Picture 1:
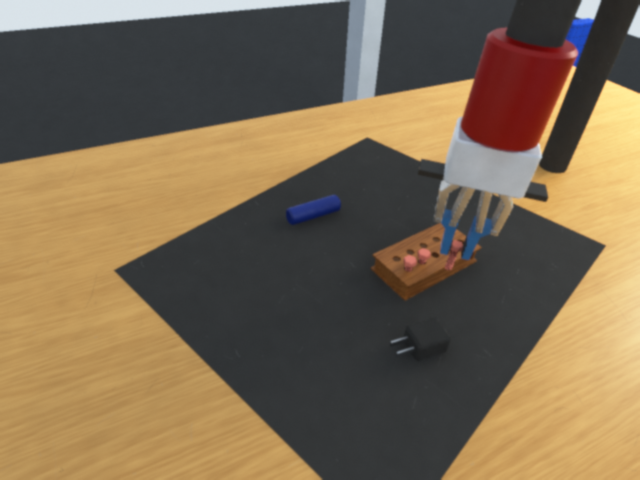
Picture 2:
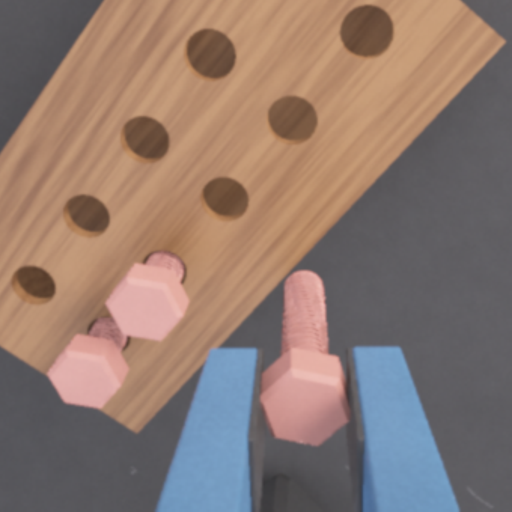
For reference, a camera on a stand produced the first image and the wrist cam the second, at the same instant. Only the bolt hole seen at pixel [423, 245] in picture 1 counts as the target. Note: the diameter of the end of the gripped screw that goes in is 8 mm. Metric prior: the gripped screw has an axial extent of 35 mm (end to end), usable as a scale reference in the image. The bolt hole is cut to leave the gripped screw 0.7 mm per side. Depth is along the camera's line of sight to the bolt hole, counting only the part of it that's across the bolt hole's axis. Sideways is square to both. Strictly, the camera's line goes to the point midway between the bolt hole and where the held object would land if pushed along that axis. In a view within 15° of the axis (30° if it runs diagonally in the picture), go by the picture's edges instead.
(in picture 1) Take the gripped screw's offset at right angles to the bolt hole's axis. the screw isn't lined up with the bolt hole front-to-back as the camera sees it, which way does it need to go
back, away from the camera

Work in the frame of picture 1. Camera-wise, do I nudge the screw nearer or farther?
farther

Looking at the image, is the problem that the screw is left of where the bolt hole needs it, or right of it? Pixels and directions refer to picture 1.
It's right of it.

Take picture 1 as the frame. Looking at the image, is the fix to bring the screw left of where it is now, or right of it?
The fix is to bring it left.

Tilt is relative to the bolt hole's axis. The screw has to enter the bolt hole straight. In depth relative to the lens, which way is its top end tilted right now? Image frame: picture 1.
Away from the lens

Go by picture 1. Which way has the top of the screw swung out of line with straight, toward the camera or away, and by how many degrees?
Away from the camera, 2°

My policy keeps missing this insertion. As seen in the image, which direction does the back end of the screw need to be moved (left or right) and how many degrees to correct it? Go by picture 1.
Left, 2 degrees

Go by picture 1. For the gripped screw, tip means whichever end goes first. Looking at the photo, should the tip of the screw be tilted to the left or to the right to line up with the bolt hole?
To the right.
